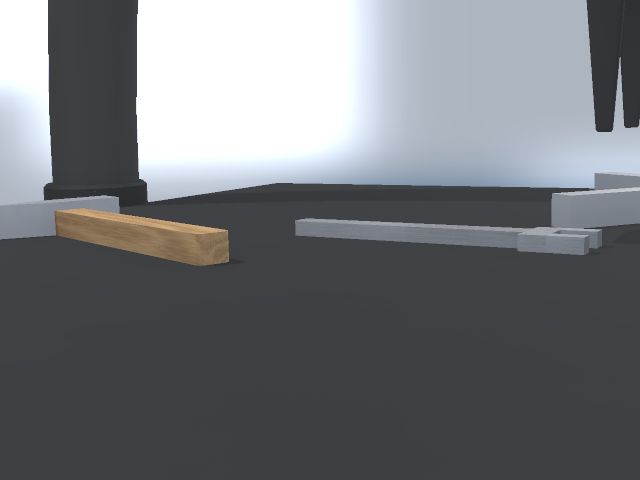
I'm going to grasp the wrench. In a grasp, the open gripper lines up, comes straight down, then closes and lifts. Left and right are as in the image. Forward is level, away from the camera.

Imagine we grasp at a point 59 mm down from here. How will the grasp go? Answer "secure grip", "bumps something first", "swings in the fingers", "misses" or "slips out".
misses
